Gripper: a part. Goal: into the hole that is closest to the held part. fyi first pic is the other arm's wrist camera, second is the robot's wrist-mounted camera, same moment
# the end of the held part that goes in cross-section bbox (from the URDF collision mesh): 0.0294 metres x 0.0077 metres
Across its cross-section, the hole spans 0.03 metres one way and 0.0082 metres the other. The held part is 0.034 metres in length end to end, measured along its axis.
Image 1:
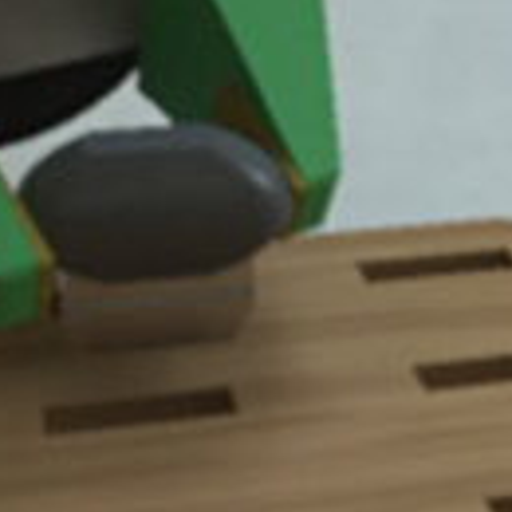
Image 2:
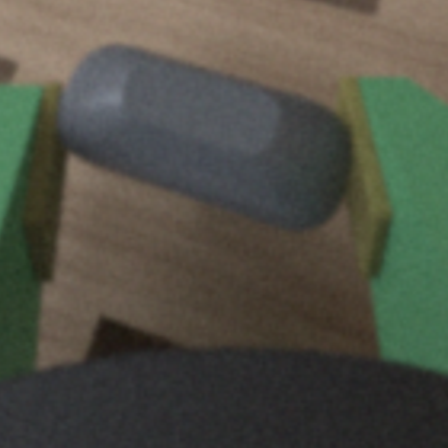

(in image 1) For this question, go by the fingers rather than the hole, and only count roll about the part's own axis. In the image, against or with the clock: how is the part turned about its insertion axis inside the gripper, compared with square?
with the clock
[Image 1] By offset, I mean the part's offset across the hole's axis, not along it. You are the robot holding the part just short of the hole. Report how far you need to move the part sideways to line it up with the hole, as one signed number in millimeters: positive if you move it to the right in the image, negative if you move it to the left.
-4 mm
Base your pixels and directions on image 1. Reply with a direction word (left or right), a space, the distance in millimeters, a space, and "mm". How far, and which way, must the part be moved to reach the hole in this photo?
left 4 mm
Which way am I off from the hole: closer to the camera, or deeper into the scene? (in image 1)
Deeper into the scene.
